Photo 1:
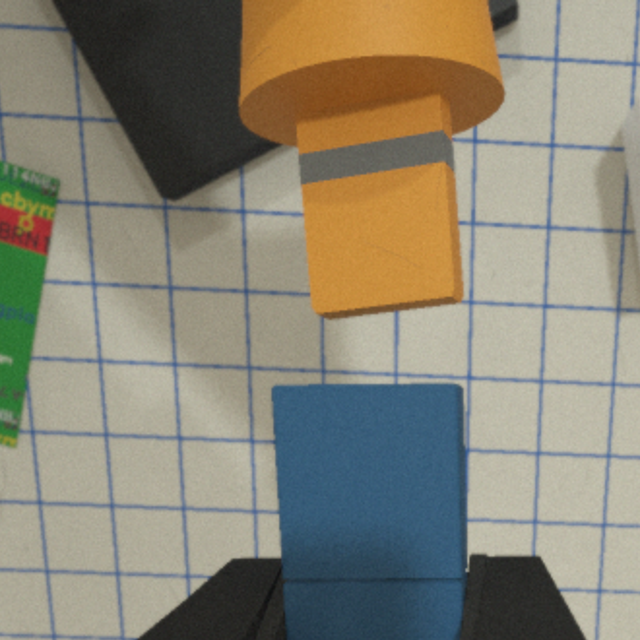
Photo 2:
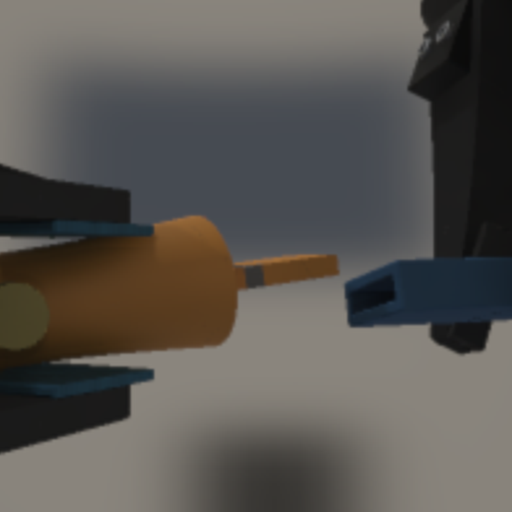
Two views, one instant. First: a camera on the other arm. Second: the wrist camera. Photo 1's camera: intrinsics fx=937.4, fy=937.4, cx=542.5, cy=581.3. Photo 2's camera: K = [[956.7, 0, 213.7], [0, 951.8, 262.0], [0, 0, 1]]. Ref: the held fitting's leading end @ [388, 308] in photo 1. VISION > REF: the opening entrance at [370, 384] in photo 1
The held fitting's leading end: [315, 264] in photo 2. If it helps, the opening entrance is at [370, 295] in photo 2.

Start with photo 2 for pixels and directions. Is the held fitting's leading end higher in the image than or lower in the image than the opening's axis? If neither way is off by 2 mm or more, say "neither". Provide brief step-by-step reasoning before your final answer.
Tip at [315, 264], opening at [370, 295]
Gap along the axis ≈ 7.6 mm
Pushed straight in, it lands at [358, 263]
Its miss has a component of 32.7 px up in the image
Scale that way ≈ 6.03 px/mm
Offset = 32.7 / 6.03 = 5.4 mm
Final answer: higher
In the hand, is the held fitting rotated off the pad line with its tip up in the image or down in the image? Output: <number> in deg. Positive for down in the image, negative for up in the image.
-7
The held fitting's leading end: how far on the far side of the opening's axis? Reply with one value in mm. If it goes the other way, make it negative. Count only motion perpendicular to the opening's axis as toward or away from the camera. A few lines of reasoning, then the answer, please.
Photo 2: tip at [315, 264], opening at [370, 295]
Photo 1: tip at [388, 308], opening at [370, 384]
Let g be the gap along the axis, d the offset away from photo 2's camera, and s the offset downward in photo 2
s ≈ -5.4 mm
In photo 2 it looks 8.7 mm out along the axis: 0.9 g + 0.44 d + 0.01 s = 8.7
In photo 1 it looks 2.2 mm across the axis (right is positive): 0.94 d + 0.35 s = 2.2
Solving: g = 7.6 mm, d = 4.4 mm
Final answer: +4.4
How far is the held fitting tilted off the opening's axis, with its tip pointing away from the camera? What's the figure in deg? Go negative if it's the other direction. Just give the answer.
+5
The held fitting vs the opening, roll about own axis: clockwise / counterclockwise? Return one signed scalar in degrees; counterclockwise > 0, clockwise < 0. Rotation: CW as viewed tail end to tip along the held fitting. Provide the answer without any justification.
-11
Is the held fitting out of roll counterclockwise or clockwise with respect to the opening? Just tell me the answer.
clockwise
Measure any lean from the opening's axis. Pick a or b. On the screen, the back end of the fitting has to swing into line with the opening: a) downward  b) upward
b
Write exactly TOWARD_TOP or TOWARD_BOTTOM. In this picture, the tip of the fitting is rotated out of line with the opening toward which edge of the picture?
TOWARD_TOP
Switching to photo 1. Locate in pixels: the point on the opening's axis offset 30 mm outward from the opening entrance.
[358, 97]
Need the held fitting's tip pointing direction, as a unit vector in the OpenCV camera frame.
[0.07, 1.00, 0.06]
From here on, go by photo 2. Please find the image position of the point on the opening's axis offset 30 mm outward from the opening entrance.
[193, 302]
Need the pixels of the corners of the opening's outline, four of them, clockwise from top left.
[348, 292], [392, 274], [395, 299], [351, 314]
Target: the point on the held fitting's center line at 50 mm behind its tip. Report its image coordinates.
[13, 308]
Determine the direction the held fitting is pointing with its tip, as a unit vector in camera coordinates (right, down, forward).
[0.92, -0.13, 0.37]
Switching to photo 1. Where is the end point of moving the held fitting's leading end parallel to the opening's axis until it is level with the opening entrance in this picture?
[391, 383]
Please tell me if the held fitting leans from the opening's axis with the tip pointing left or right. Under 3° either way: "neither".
neither
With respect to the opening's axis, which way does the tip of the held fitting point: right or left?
right
